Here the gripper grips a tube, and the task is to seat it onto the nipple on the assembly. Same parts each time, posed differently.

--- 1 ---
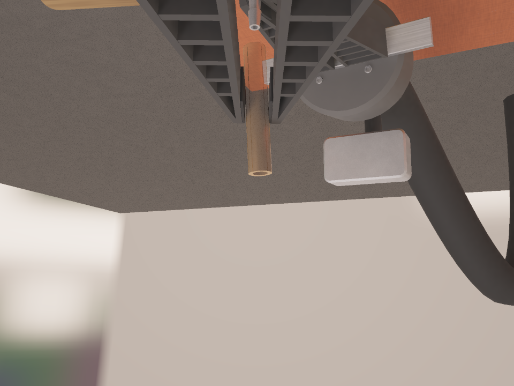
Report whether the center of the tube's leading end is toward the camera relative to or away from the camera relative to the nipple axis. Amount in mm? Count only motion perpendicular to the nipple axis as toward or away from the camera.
1.4 mm away

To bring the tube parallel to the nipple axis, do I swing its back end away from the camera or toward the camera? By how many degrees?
1° toward

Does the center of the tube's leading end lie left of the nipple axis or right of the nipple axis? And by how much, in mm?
0.0 mm

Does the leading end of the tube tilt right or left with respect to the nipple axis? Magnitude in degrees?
3° left
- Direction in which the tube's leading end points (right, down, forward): [-0.04, -0.98, 0.18]
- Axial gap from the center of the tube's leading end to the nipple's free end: 8.3 mm

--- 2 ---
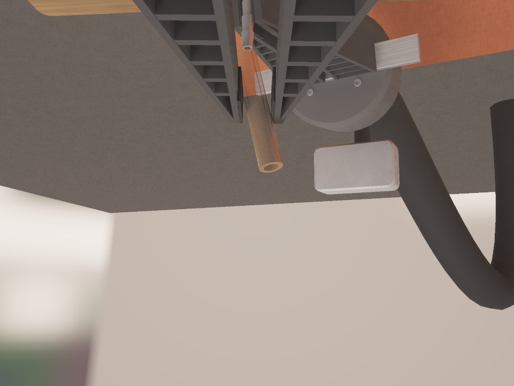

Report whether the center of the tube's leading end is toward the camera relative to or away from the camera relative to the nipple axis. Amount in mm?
0.9 mm toward

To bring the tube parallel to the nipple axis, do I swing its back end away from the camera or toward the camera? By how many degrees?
9° away

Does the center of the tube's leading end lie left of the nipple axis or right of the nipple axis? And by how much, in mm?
1.0 mm left

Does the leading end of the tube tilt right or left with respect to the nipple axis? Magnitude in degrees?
12° left
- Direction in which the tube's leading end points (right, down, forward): [-0.20, -0.92, 0.34]
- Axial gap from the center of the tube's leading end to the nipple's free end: 3.1 mm

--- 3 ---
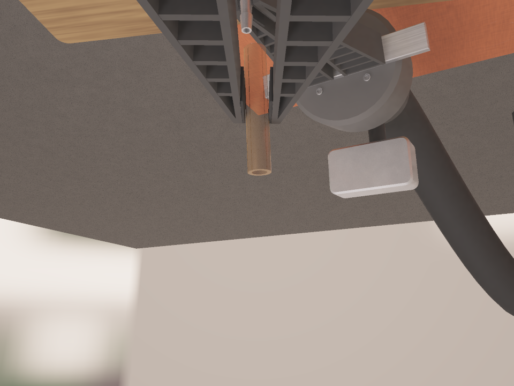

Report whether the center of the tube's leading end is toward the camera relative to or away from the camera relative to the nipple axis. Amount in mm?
1.0 mm toward

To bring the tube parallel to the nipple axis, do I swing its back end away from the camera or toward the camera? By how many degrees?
3° toward

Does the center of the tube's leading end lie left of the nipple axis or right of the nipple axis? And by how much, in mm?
3.4 mm right

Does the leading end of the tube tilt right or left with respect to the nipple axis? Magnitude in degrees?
1° left
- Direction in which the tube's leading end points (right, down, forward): [-0.04, -0.97, 0.22]
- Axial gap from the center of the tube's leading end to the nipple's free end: 9.6 mm

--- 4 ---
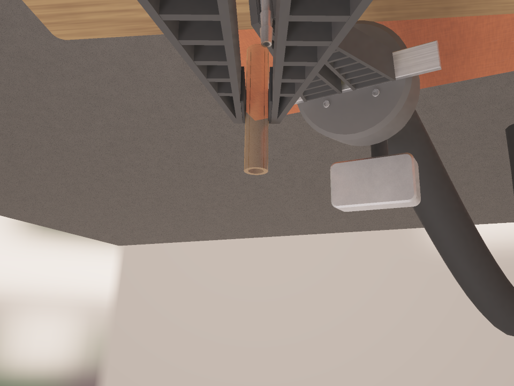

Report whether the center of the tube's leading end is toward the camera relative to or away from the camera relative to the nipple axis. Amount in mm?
3.9 mm away

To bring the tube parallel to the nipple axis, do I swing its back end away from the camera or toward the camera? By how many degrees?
0°

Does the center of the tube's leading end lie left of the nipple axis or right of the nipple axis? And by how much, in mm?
3.5 mm left

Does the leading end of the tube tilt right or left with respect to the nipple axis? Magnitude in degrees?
0°
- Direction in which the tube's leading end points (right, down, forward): [0.01, -0.96, 0.27]
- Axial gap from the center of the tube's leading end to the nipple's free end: 0.2 mm

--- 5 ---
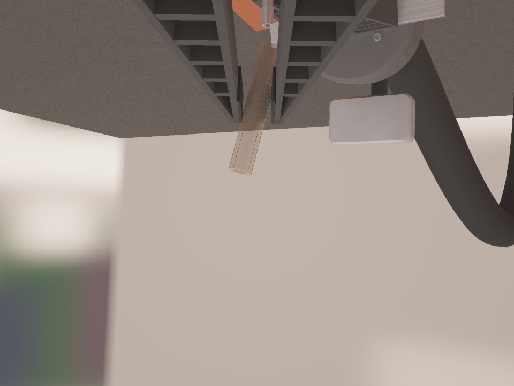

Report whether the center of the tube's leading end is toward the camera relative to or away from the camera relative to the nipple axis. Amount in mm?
2.8 mm toward

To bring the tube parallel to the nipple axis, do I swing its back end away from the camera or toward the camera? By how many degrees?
9° away

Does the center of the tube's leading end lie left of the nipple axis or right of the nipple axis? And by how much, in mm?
1.9 mm right

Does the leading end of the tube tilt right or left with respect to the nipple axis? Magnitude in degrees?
13° right
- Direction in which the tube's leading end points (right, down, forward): [0.24, -0.96, 0.16]
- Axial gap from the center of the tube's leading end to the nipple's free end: 10.7 mm

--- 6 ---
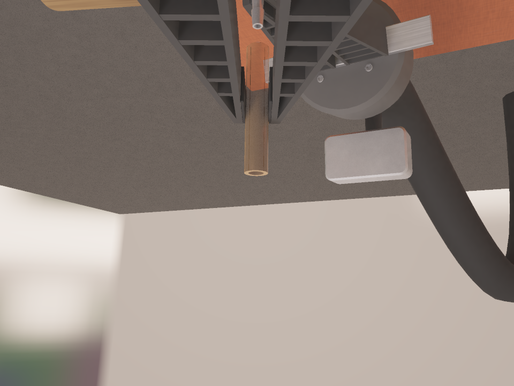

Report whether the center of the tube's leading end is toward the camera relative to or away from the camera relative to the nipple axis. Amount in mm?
0.0 mm

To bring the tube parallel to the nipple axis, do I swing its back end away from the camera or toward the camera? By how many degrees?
0°

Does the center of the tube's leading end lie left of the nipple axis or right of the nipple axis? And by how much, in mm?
0.1 mm right

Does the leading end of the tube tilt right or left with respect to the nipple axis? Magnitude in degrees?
0°
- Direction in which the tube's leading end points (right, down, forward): [0.01, -0.98, 0.20]
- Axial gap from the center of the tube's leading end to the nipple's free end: 9.9 mm

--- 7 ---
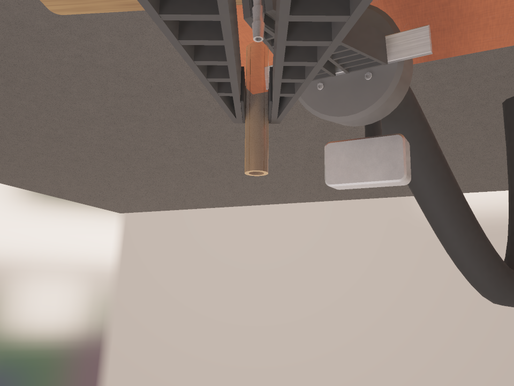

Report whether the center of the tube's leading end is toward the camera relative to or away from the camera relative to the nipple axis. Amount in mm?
4.0 mm toward

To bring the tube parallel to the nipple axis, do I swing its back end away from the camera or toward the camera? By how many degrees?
0°

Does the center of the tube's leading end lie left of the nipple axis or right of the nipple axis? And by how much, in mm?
0.2 mm left

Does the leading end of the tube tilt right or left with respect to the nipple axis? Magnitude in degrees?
0°
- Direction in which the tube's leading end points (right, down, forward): [0.01, -0.98, 0.19]
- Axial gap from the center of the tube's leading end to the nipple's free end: 6.3 mm

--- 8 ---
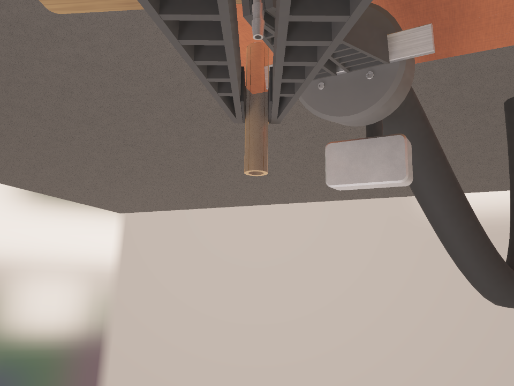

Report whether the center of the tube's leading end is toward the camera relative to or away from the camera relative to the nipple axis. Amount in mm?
0.0 mm

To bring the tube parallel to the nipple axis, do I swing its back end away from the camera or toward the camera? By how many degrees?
0°

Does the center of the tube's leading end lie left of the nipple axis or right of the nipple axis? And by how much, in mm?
0.0 mm

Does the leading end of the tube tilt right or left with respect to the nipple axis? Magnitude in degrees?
0°
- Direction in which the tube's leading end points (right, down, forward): [0.01, -0.98, 0.20]
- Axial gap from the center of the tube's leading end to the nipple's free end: 4.8 mm
